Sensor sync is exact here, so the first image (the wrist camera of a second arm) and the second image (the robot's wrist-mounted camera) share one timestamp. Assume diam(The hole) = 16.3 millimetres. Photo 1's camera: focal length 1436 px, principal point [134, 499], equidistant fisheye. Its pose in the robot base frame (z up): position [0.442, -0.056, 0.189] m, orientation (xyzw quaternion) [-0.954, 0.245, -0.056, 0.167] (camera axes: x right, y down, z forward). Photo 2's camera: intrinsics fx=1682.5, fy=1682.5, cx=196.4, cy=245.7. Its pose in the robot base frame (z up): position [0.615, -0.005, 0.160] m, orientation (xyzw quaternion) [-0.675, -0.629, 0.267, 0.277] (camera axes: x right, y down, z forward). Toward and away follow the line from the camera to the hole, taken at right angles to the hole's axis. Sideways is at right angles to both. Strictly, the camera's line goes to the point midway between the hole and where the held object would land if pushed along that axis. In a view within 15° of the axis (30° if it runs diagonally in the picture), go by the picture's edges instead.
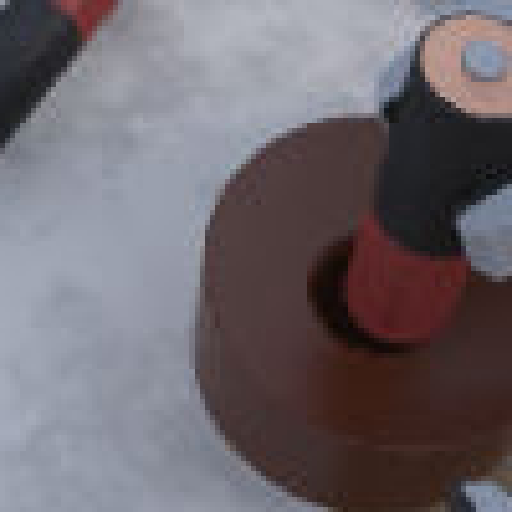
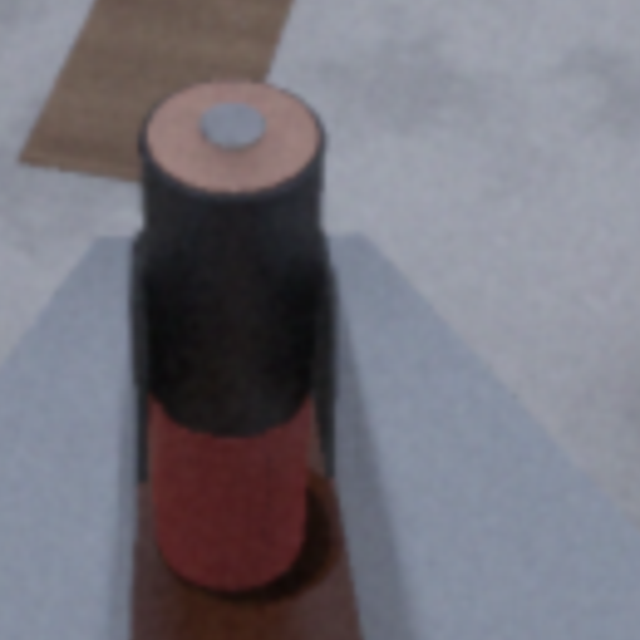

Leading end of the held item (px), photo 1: [397, 295]
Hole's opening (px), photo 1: [377, 292]
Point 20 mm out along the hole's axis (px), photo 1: [407, 214]
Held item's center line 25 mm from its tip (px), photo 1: [435, 194]
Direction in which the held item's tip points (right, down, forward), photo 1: [-0.01, 0.34, 0.94]
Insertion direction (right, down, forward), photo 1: [-0.03, 0.35, 0.94]
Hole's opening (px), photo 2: [249, 525]
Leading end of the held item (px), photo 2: [229, 529]
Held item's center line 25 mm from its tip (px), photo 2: [230, 355]
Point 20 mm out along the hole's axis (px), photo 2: [252, 392]
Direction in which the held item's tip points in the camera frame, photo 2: [0.01, 0.72, 0.70]
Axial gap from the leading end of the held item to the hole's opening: 1.5 mm
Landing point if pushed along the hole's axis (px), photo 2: [229, 539]
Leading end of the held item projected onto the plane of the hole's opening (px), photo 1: [395, 301]
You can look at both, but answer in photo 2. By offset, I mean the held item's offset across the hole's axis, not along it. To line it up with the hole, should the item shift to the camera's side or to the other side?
the other side
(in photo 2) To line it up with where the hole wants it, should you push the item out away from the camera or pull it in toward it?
Push out
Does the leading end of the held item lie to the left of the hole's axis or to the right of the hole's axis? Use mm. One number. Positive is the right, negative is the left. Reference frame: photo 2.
-2.0
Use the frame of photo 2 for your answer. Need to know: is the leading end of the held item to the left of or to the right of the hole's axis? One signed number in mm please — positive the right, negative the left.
-2.0
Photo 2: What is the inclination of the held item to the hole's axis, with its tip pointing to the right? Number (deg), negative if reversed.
0
